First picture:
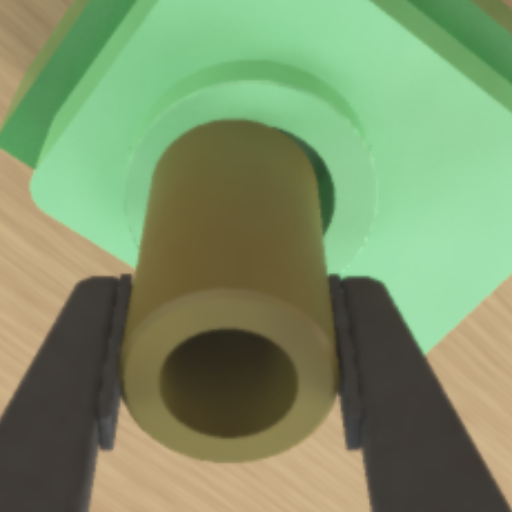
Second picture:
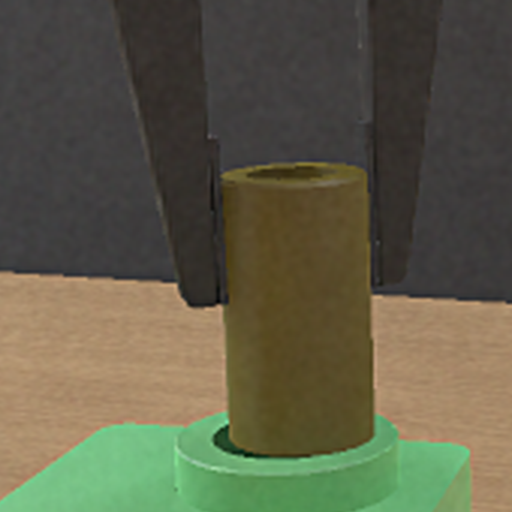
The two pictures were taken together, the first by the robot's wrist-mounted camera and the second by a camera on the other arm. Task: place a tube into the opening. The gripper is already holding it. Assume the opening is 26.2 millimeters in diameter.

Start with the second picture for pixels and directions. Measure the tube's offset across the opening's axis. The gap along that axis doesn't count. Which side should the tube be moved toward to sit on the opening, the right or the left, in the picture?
left

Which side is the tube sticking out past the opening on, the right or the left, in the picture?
right

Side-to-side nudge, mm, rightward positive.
-2.9 mm
